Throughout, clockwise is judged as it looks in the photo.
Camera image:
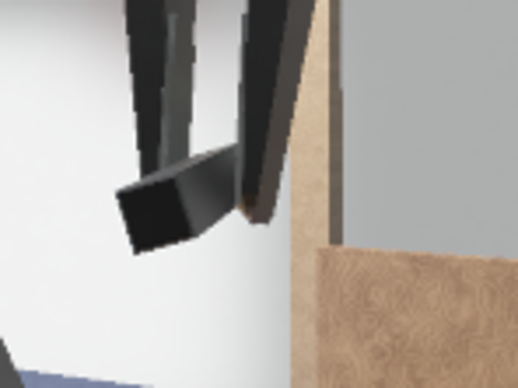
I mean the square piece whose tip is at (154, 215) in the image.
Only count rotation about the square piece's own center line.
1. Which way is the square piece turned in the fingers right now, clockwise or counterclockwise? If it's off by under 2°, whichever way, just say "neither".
counterclockwise
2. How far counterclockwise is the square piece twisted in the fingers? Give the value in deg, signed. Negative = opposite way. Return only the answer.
18
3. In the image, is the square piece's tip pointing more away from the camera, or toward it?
toward
